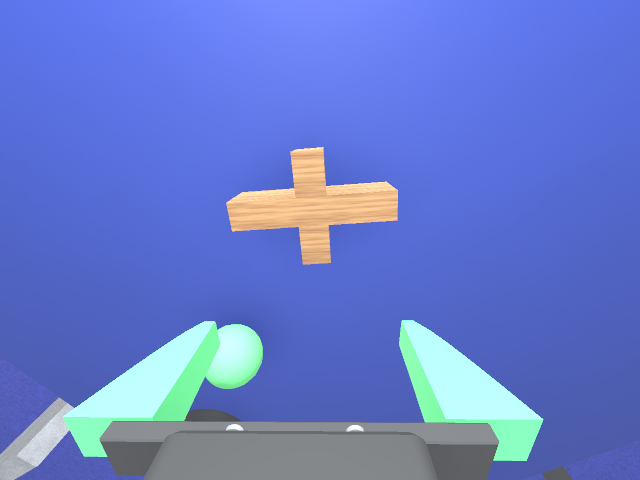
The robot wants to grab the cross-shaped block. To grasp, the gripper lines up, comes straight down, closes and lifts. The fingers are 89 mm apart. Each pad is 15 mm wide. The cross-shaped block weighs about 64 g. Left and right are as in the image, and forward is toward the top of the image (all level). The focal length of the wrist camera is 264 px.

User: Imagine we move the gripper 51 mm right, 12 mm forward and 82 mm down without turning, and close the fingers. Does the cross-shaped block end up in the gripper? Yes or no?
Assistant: No

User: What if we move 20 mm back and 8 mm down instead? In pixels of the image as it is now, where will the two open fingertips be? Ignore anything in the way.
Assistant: (228, 351) and (392, 351)

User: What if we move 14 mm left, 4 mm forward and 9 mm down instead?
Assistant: (197, 314) and (368, 313)

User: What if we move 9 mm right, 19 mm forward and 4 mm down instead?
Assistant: (234, 294) and (421, 293)

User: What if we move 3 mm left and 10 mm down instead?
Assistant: (219, 319) and (388, 318)

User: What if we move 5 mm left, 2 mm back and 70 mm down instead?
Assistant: (246, 269) and (367, 268)

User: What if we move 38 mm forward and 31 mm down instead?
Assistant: (229, 239) and (392, 237)

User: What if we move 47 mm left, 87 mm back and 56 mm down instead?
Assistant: (201, 370) and (311, 371)

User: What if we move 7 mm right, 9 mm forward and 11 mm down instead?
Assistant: (236, 304) and (409, 303)
